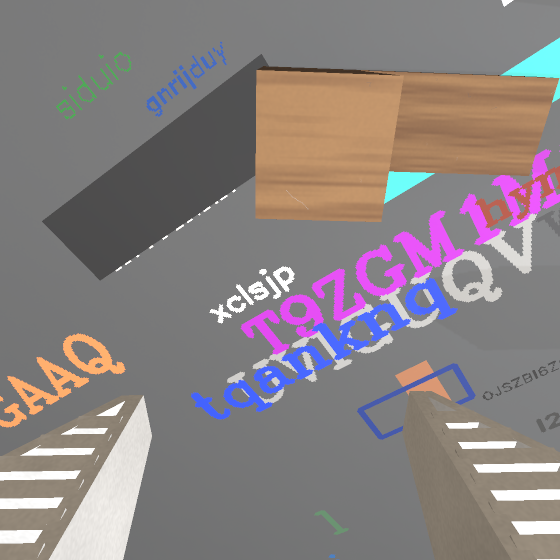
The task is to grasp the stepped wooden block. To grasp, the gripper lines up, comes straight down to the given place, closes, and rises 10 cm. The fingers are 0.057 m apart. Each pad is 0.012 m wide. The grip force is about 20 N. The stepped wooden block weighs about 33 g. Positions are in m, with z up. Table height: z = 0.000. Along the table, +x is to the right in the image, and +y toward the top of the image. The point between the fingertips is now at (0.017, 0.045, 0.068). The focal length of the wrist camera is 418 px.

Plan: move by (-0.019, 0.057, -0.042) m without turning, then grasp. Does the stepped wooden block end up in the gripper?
No.
